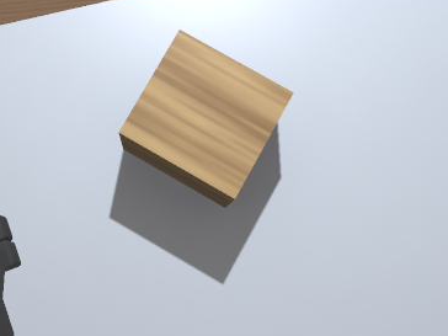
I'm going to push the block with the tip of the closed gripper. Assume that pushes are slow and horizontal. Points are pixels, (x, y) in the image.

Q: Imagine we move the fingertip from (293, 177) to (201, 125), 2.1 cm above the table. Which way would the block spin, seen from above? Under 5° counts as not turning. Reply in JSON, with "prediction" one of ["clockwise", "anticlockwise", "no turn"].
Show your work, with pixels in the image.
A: In the image, it goes mostly left.
The center of mass is at (203, 122).
The push's line passes through the center of mass.
Pushing left, through the center of mass, slides it with almost no turn.
Answer: {"prediction": "no turn"}
